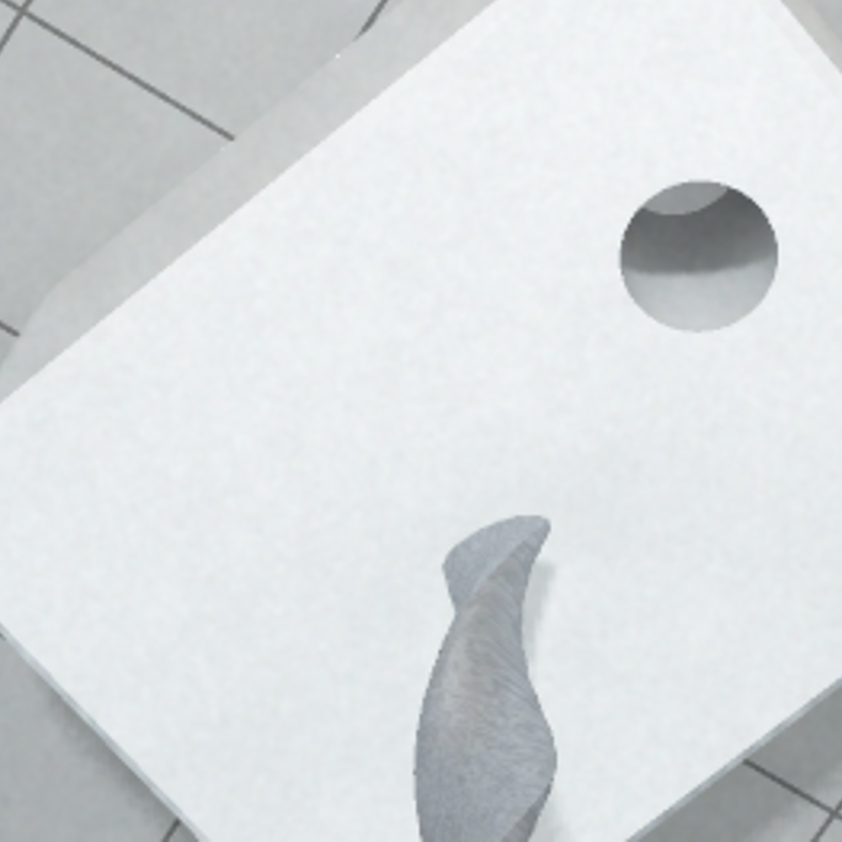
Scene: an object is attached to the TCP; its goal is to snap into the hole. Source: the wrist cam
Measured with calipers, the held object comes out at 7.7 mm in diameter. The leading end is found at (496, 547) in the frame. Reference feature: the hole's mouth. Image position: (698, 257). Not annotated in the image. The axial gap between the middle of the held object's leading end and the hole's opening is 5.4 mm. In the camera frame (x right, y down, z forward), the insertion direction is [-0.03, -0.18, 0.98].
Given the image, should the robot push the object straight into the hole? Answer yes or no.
No. Swing the object's back end 2.8° right and 17.4° toward the camera, pivoting on its leading end. Move the object 13.5 mm right and 15.0 mm toward the camera. Then guide it straight in.
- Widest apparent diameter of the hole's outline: 159 px
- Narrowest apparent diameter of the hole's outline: 150 px
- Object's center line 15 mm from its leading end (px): (486, 754)
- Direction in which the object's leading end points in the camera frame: [0.00, -0.47, 0.88]
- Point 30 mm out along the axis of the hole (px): (749, 479)
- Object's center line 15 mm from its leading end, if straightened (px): (492, 684)
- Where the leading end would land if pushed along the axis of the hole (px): (497, 505)
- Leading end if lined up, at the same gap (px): (706, 289)
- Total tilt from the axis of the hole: 17.6°
